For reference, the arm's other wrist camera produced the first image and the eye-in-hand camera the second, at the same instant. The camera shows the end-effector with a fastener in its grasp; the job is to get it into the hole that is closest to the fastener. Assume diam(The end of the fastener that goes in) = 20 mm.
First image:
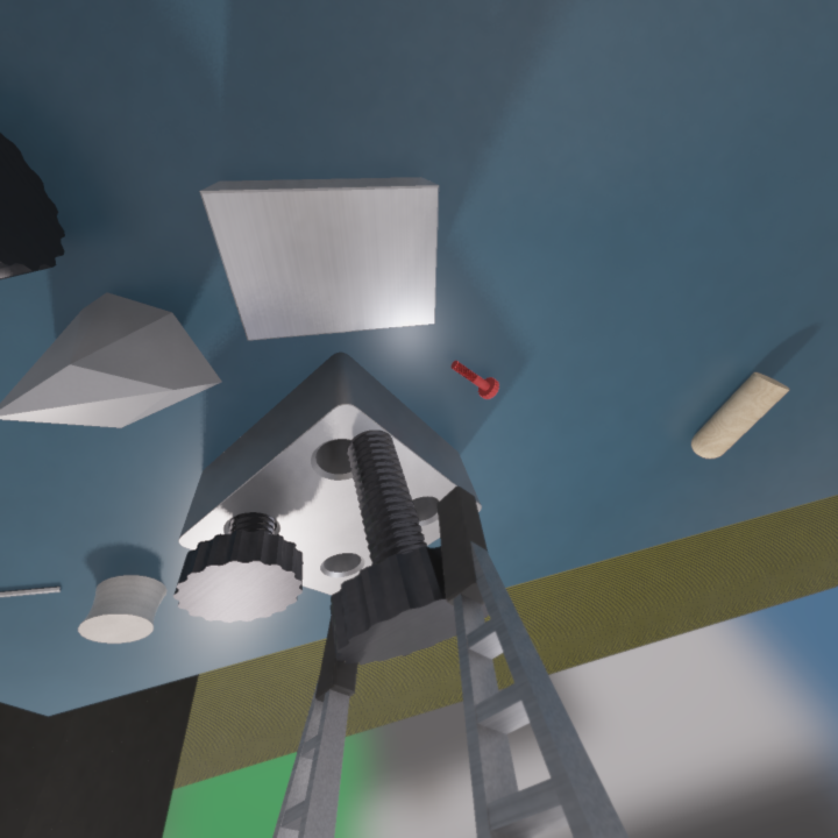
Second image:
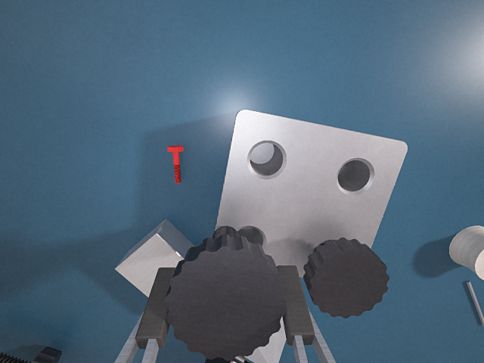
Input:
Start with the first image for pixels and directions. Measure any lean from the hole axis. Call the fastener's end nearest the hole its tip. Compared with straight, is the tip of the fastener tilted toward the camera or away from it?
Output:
The tip is tilted 7.3° toward the camera.
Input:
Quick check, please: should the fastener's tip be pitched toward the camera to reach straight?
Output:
No
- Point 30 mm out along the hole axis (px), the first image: x=344, y=516
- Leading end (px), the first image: x=370, y=444
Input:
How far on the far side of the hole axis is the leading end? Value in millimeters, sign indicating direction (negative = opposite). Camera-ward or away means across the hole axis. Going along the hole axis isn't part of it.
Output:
-9.4
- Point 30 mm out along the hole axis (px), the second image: x=251, y=268
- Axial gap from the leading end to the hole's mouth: 2.6 mm
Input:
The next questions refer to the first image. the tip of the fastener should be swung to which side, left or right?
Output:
right
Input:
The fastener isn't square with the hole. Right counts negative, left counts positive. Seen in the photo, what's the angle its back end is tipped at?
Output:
-5.0°
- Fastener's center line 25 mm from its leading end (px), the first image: x=383, y=494
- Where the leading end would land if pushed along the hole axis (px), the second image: x=226, y=237
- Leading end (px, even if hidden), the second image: x=226, y=239
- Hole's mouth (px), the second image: x=248, y=242
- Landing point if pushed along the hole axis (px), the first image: x=369, y=440
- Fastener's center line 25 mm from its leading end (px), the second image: x=226, y=254
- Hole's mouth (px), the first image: x=341, y=460
